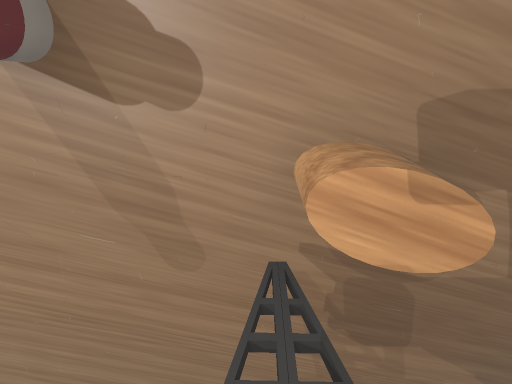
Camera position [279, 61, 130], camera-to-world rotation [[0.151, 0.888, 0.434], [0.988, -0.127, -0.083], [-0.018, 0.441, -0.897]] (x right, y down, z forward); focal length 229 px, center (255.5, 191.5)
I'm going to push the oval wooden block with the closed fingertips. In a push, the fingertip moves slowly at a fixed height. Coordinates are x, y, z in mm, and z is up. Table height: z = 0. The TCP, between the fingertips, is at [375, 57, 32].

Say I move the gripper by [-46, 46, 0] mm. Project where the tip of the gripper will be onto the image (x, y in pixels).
[365, 181]

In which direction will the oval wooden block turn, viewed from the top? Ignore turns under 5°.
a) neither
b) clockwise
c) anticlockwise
b

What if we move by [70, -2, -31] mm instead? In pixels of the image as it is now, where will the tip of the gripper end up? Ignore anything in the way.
[282, 303]
